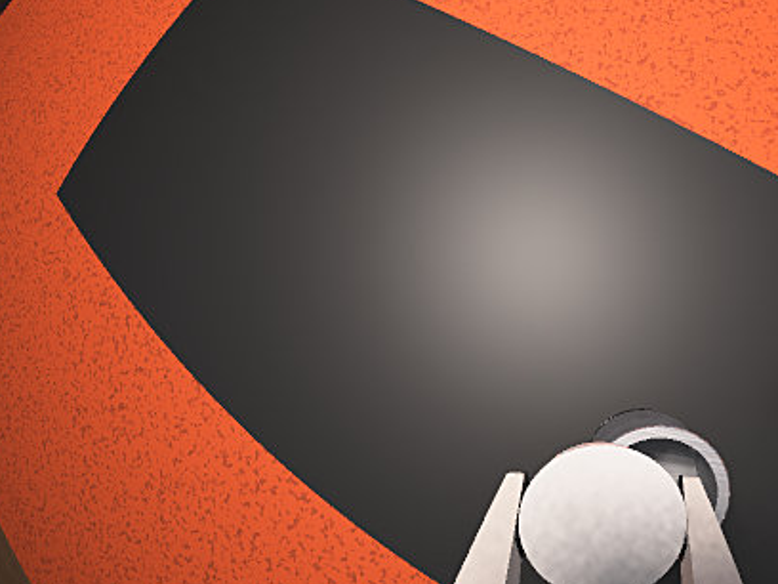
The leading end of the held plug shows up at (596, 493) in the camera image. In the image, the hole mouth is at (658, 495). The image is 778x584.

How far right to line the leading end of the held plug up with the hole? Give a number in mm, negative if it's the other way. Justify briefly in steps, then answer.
Leading end at (596, 493), hole at (658, 495)
Gap along the axis ≈ 2.1 mm
Pushed straight in, it lands at (596, 492)
Its miss has a component of 61.6 px left
Scale that way ≈ 4.19 px/mm
Offset = 61.6 / 4.19 = 14.7 mm
Final answer: 14.7
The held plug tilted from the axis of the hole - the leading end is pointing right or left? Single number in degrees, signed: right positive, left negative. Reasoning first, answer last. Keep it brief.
Leading end at (596, 493)
30 mm back along its center line: (602, 520)
If it were straight, that would be at (593, 520)
The difference has a component of 8.9 px right
At about 5.44 px/mm, that's 8.9 / 5.44 = 1.6 mm
Its back end leans asin(1.6 / 30) = 3° that way, so its leading end points left
Final answer: -3
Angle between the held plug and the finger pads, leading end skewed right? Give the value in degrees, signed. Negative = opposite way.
-3
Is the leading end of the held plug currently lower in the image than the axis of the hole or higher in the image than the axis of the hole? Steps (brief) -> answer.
Leading end at (596, 493), hole at (658, 495)
Gap along the axis ≈ 2.1 mm
Pushed straight in, it lands at (596, 492)
Its miss has a component of 4.0 px toward the top of the picture
Scale that way ≈ 3.92 px/mm
Offset = 4.0 / 3.92 = 1.0 mm
Final answer: Higher
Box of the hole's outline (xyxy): [597, 438, 717, 550]
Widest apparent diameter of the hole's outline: 121 px
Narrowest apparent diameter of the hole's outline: 112 px
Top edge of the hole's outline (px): (657, 437)
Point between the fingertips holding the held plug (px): (603, 485)
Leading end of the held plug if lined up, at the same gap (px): (658, 496)
